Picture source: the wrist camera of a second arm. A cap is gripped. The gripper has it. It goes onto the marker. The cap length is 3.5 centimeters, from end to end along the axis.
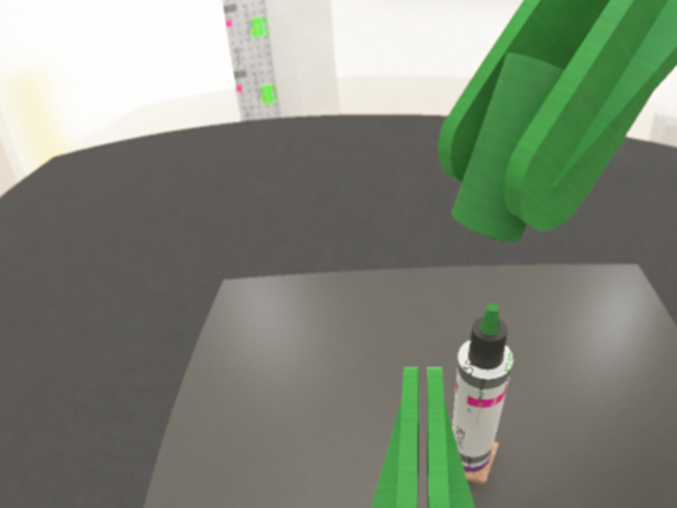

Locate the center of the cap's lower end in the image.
(486, 225)
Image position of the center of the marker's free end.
(492, 307)
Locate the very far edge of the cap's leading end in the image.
(486, 215)
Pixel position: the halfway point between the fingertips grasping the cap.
(489, 199)
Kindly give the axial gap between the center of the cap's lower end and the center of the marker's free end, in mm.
36 mm
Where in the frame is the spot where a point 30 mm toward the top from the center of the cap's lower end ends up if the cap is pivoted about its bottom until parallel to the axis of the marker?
(497, 82)
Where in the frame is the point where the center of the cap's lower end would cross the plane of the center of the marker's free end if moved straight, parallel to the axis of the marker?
(474, 344)
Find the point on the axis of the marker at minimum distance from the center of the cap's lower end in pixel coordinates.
(506, 195)
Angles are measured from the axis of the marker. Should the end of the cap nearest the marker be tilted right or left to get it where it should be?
right
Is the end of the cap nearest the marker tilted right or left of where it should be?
left
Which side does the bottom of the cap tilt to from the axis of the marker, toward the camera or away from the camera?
toward
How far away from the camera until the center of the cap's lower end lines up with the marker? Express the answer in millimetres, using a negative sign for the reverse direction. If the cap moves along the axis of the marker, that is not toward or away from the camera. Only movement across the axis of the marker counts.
15
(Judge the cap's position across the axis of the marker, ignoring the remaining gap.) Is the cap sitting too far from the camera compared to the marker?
No
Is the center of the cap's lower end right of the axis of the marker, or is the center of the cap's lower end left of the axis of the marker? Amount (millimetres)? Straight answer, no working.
left, 4 mm
